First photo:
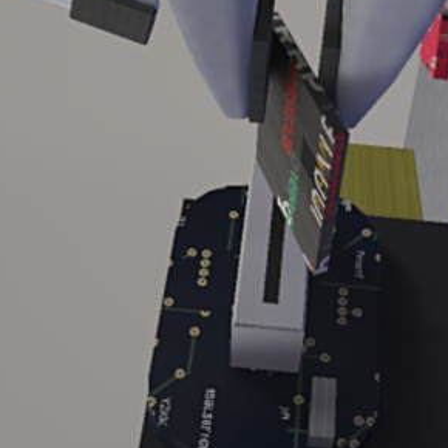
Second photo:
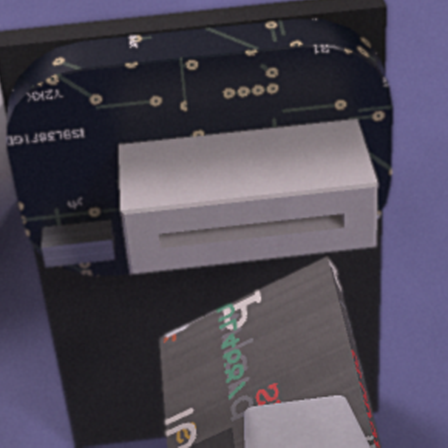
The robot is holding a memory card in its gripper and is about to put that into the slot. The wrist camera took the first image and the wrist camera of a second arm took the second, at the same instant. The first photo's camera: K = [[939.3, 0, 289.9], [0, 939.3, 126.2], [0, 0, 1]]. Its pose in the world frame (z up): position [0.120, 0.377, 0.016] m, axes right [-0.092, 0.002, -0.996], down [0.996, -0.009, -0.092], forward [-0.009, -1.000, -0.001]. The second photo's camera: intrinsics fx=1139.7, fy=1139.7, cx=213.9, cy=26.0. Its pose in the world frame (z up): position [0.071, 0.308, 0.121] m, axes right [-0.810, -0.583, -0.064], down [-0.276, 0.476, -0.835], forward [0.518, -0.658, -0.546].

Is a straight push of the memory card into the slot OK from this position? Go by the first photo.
Not yet. Roll the memory card 27° clockwise, as seen from its rear end. Move the memory card 1.7 mm left and 2.1 mm away from the camera. Then slide it straight in.
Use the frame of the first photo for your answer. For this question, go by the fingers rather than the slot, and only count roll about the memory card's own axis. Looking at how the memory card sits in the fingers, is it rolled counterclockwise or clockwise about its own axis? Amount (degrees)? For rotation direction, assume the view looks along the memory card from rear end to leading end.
27° counterclockwise
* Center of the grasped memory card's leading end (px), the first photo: [289, 213]
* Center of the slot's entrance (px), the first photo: [276, 239]
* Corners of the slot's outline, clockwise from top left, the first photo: [274, 181], [289, 183], [278, 304], [262, 302]
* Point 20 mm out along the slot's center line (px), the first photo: [283, 164]
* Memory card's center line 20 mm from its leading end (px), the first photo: [298, 129]
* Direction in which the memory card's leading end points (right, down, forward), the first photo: [-0.06, 0.66, 0.75]
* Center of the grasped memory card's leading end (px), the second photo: [246, 301]
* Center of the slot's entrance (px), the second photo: [252, 231]
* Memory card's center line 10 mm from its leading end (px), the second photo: [256, 365]
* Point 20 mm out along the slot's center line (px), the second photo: [272, 349]
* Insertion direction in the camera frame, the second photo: [-0.09, -0.54, 0.84]
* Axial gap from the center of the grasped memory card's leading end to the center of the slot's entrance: 10.5 mm
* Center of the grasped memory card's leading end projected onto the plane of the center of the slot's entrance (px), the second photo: [237, 242]
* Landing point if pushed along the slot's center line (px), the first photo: [285, 251]
